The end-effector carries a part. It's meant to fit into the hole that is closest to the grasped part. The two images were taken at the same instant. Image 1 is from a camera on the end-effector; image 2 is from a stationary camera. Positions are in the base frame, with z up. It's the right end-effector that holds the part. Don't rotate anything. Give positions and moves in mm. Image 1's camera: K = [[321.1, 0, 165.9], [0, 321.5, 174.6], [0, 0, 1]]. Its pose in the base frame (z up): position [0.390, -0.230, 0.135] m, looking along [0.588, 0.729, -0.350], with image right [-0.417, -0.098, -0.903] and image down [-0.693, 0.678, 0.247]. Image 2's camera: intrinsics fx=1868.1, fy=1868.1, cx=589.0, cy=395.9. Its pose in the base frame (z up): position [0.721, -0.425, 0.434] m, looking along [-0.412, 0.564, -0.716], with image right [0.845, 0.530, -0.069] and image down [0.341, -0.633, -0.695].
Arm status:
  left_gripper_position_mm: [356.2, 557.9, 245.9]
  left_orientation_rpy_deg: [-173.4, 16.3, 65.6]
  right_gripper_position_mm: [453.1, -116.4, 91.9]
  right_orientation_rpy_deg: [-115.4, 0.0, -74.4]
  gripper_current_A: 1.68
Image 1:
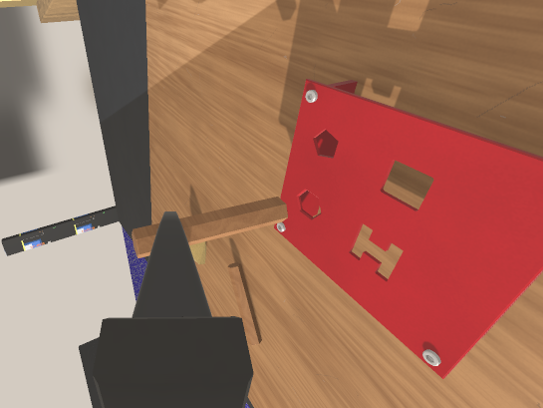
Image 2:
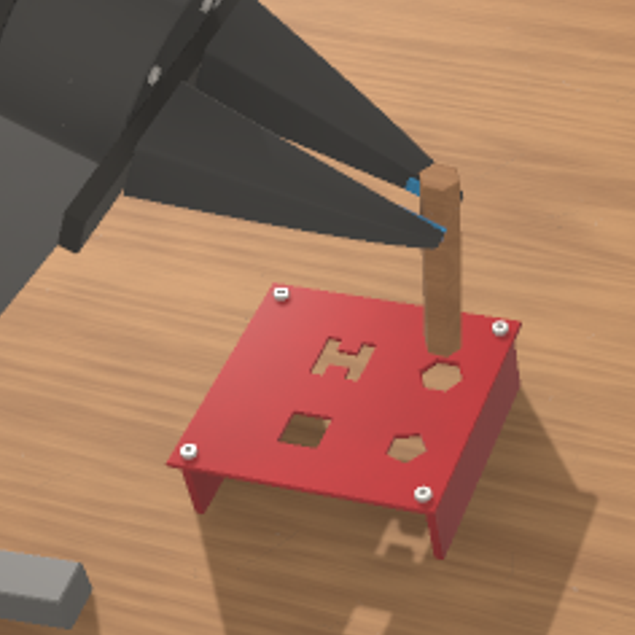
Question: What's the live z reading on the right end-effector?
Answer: 91.9 mm
